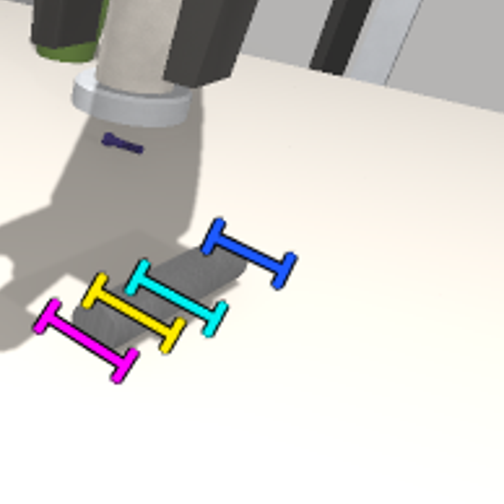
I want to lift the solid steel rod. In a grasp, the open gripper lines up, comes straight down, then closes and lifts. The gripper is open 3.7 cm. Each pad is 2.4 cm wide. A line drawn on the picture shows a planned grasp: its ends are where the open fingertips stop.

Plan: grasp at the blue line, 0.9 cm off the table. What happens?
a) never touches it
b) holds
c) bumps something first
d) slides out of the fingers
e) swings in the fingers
a
